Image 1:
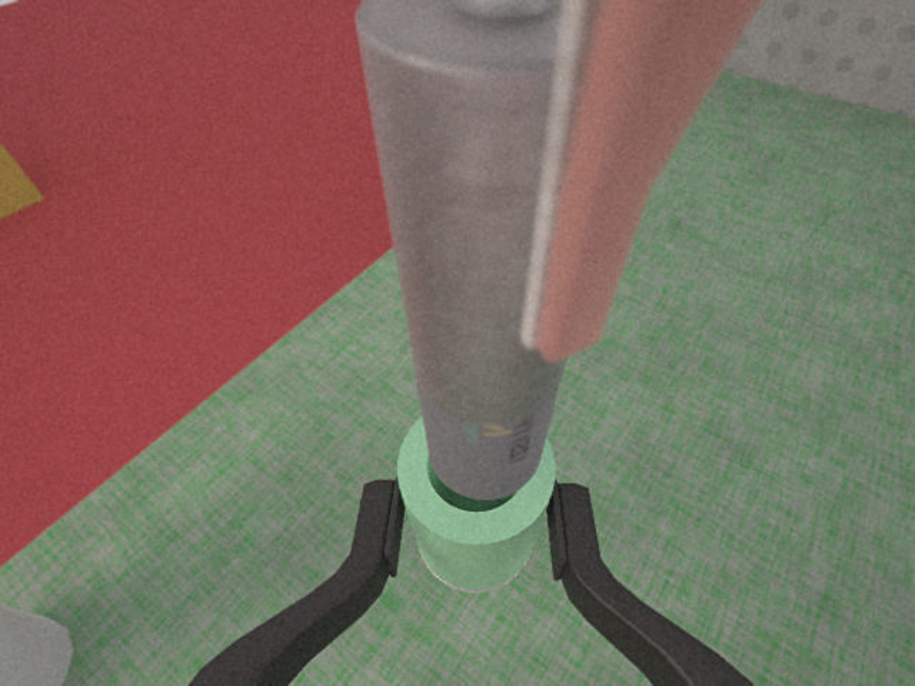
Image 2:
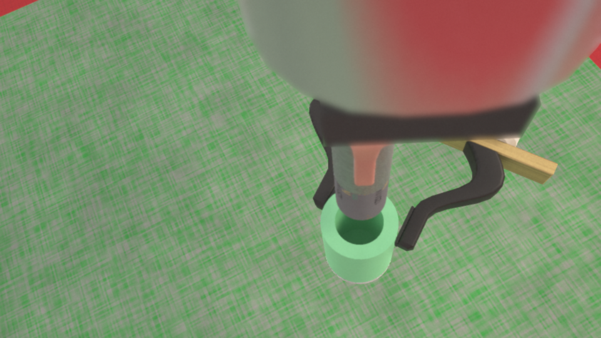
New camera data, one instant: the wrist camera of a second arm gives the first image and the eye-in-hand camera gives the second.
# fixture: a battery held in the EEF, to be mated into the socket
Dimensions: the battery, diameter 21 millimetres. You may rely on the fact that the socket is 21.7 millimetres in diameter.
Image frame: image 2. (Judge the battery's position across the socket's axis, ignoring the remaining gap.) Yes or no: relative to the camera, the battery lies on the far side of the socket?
Yes
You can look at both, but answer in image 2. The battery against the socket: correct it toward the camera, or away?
toward the camera
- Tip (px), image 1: (484, 445)
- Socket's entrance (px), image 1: (476, 463)
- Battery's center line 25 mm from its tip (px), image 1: (488, 367)
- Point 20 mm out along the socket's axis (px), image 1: (476, 418)
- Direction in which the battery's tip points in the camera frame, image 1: [0.01, 0.60, 0.80]
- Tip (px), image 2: (360, 196)
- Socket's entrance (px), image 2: (359, 221)
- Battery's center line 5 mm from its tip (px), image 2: (361, 192)
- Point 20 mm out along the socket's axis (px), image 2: (359, 204)
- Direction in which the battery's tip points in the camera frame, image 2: [0.09, 0.43, 0.90]
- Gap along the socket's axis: 17.4 mm
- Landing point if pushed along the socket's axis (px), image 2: (360, 211)
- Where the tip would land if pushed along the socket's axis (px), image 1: (483, 482)
